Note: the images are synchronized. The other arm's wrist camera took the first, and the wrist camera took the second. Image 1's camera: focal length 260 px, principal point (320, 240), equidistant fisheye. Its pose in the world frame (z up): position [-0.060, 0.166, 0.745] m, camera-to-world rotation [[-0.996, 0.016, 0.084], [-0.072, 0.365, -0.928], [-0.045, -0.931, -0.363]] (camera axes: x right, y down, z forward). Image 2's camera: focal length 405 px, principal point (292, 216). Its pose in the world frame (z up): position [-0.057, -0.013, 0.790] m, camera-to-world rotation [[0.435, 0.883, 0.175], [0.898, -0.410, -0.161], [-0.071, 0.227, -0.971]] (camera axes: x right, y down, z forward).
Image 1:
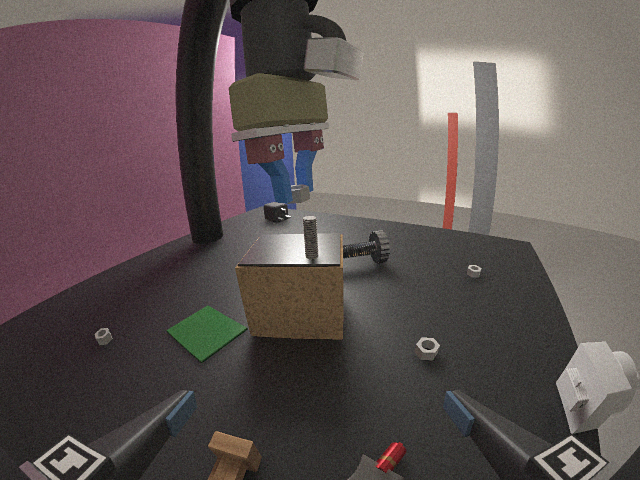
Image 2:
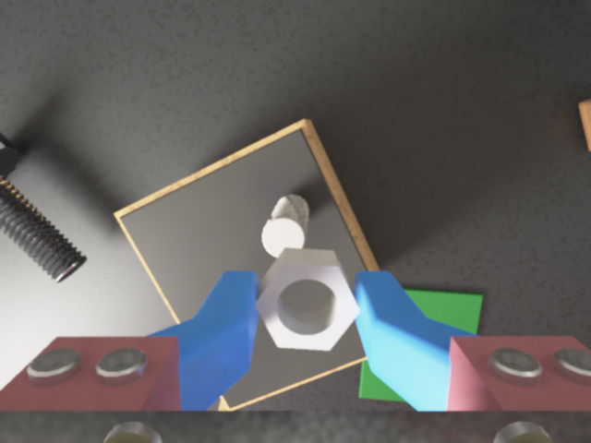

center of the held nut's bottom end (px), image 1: (296, 200)
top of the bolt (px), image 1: (309, 217)
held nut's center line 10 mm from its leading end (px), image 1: (294, 187)
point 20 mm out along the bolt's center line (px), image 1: (308, 193)
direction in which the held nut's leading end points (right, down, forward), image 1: [0.10, 0.91, 0.41]
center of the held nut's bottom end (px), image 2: (305, 287)
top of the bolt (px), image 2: (283, 238)
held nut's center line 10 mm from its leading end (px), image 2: (307, 307)
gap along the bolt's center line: 15.9 mm
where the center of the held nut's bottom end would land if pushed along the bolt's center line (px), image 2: (308, 264)
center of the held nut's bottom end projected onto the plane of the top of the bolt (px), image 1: (297, 219)
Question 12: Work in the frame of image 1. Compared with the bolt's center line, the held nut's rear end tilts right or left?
left
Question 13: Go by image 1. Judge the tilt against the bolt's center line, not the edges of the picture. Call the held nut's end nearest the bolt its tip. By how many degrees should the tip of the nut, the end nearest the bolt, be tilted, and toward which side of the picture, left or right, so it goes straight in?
3° to the left
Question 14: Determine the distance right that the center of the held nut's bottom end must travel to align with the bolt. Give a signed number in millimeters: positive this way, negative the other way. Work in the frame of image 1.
9.6
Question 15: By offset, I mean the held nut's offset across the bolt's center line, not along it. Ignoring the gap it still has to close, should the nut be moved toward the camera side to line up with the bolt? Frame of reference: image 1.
No
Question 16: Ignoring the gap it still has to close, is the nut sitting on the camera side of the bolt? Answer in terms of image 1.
Yes
